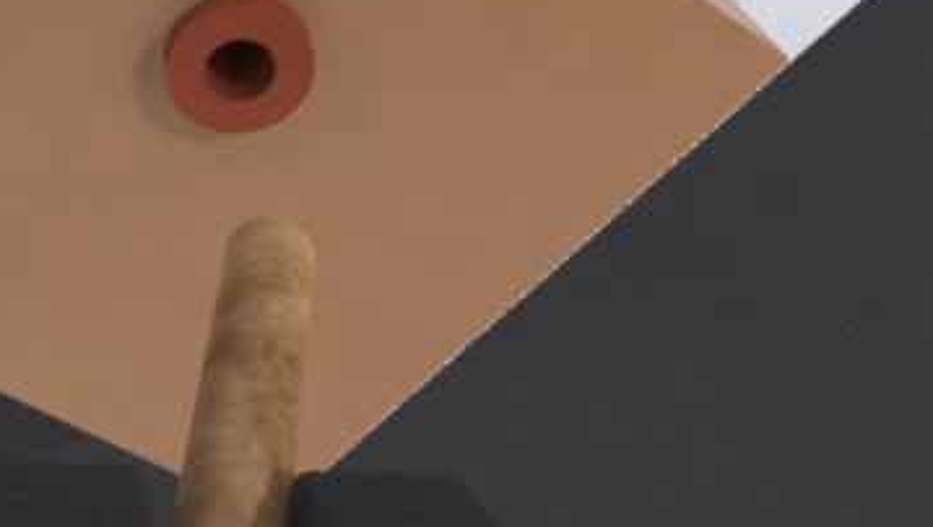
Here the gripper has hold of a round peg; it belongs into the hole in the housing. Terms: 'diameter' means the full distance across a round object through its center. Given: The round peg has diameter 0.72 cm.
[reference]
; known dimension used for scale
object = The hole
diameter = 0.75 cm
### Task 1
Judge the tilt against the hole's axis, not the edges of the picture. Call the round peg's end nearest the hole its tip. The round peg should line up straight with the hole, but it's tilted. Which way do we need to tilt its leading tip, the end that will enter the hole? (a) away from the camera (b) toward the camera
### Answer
b
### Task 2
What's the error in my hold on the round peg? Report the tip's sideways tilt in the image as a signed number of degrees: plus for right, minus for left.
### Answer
10°
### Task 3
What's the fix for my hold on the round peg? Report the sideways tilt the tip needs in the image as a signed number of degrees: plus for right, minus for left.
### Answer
-10°
